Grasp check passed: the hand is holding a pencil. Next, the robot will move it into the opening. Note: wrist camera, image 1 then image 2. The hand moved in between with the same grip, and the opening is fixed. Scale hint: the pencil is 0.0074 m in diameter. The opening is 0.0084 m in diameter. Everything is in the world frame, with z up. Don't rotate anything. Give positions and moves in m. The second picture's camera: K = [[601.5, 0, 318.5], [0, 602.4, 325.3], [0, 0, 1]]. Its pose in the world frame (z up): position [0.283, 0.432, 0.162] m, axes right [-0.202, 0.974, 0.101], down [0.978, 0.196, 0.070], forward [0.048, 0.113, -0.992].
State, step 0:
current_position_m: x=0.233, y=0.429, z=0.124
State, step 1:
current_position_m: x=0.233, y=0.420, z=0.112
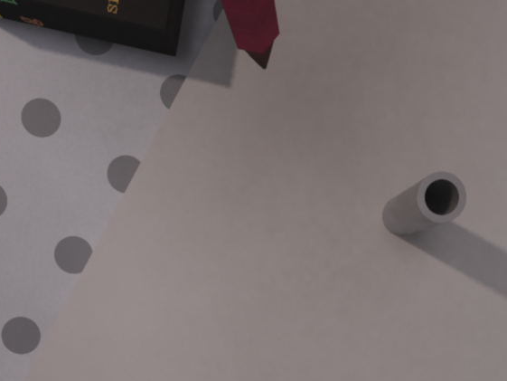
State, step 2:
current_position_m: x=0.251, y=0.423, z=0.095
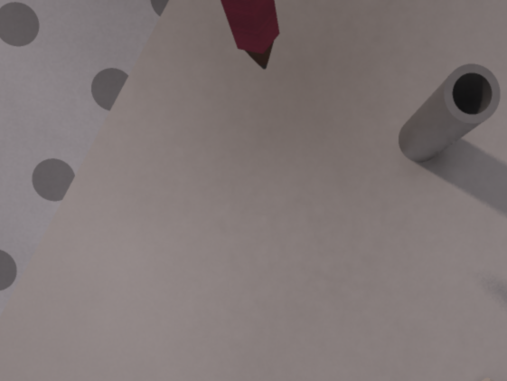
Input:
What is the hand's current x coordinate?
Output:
0.251 m

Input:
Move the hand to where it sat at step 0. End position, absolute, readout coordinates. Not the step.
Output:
x=0.233, y=0.429, z=0.124

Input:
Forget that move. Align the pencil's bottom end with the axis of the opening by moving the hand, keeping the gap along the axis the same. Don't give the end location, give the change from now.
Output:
x=-0.011, y=0.041, z=0.000

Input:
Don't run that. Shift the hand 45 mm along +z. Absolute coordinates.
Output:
x=0.251, y=0.423, z=0.140
